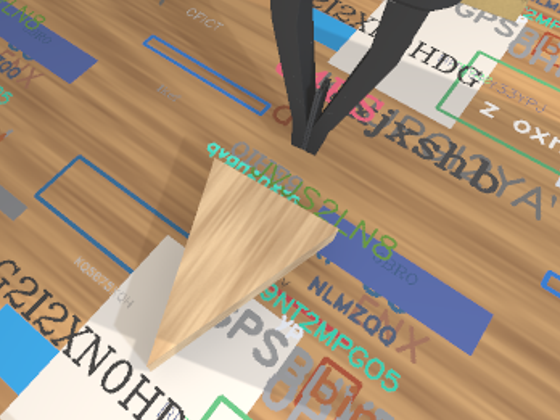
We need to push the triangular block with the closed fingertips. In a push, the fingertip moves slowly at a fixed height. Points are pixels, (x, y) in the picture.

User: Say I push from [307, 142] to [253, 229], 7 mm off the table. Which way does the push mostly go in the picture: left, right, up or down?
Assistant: down

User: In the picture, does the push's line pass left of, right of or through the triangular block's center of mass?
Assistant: Through it

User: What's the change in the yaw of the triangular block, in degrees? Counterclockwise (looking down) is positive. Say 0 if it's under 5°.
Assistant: 0
